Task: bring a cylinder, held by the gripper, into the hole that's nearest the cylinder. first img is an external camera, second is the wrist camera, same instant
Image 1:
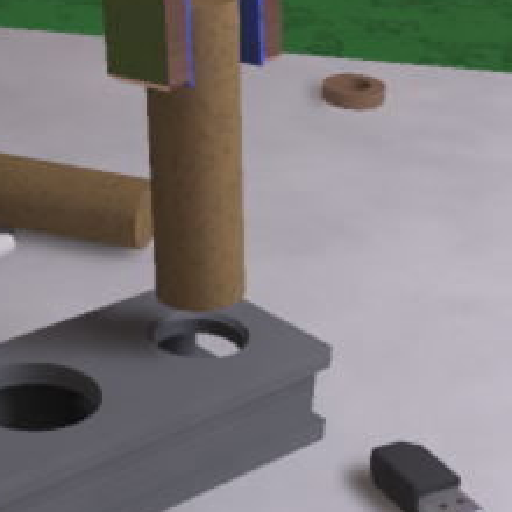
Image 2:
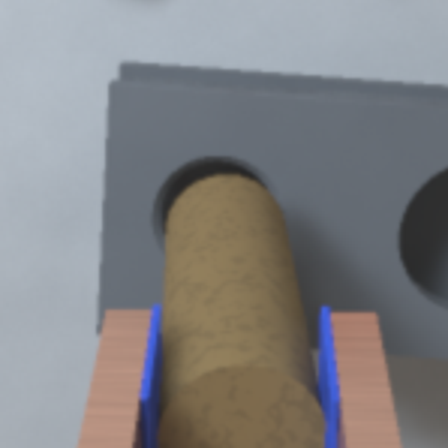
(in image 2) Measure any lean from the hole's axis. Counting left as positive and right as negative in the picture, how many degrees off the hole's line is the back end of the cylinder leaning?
-3°

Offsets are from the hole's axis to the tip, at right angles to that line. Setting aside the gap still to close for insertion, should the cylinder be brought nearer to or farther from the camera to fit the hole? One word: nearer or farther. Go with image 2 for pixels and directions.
farther

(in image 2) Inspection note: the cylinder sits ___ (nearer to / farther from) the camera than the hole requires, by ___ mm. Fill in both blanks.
Nearer to, 1.8 mm

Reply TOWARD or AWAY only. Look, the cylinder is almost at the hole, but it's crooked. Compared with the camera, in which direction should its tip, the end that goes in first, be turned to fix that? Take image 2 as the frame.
AWAY

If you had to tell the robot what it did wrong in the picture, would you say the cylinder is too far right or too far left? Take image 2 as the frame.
I'd say it's too far right.

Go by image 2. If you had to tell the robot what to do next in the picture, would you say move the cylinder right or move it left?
I'd say move it left.

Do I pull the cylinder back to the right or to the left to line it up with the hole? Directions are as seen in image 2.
left
